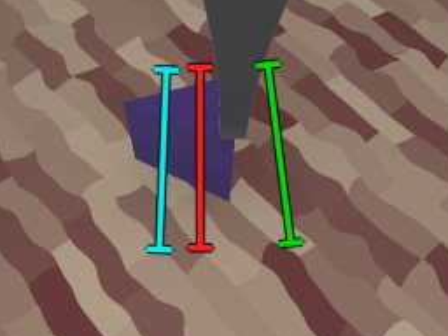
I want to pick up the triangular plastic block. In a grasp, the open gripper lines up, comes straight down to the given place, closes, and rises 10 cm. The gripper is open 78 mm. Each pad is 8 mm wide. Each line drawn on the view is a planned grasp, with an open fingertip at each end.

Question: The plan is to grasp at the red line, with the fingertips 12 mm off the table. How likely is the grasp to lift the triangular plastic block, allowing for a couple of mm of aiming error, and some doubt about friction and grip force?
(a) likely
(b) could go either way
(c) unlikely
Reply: a
